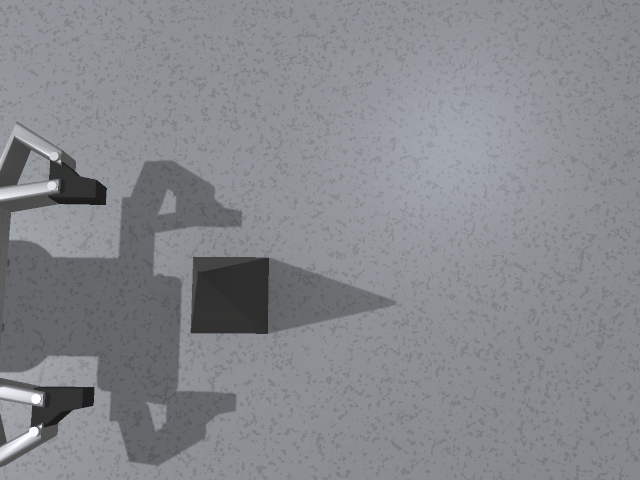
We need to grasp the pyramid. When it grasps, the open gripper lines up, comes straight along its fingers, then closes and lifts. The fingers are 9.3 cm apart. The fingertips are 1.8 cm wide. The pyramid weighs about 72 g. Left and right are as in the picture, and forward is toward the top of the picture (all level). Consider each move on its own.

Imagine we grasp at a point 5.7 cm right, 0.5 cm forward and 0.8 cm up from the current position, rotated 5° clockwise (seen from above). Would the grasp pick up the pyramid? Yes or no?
Yes

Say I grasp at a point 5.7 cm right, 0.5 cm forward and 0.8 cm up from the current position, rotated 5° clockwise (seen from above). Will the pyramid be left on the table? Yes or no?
No

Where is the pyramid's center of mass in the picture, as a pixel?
(223, 290)

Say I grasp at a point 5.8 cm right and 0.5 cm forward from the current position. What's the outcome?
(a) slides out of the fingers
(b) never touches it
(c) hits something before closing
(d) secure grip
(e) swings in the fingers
d
